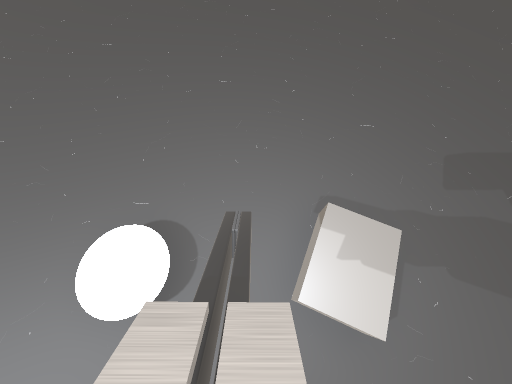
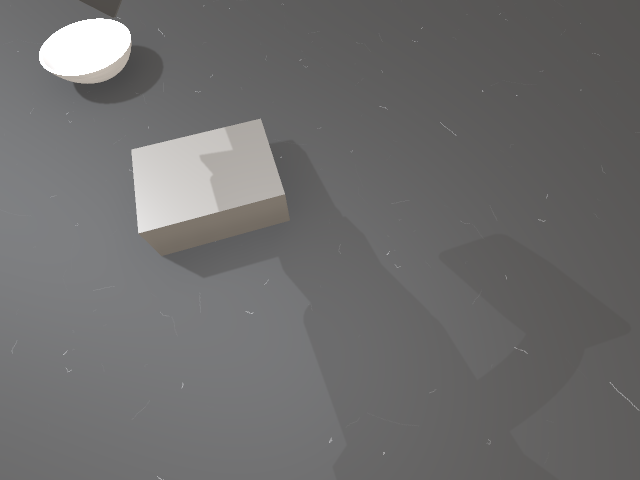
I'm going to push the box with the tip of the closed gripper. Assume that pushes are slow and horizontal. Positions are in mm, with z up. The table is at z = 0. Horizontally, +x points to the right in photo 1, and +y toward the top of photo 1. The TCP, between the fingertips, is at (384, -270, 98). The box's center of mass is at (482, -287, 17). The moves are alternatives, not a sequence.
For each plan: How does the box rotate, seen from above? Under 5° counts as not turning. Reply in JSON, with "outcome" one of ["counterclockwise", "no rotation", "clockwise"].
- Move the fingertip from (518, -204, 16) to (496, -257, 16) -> {"outcome": "no rotation"}
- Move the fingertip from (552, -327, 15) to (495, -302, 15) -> {"outcome": "clockwise"}
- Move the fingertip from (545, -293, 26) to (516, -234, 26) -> {"outcome": "counterclockwise"}
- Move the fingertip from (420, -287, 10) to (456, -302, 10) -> {"outcome": "counterclockwise"}
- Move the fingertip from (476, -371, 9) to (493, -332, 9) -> {"outcome": "counterclockwise"}
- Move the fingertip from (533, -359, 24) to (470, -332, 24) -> {"outcome": "clockwise"}
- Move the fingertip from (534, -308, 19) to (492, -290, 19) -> {"outcome": "no rotation"}
